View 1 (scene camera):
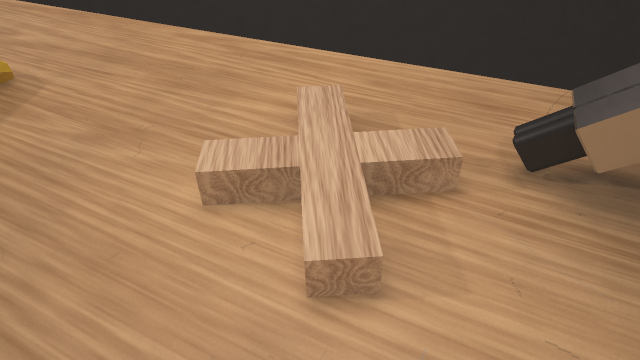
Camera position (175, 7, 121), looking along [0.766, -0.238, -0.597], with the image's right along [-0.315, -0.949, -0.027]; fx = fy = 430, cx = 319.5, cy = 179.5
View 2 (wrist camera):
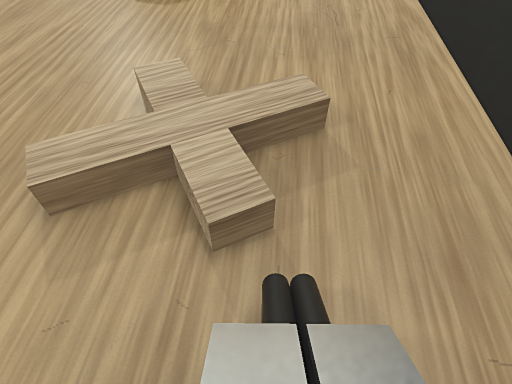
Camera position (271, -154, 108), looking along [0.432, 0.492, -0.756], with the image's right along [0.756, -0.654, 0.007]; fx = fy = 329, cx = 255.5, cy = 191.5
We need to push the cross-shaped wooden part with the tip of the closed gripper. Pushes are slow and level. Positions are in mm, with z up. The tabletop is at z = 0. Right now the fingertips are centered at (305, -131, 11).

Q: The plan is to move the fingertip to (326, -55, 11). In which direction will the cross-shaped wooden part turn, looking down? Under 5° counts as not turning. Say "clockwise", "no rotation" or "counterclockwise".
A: no rotation
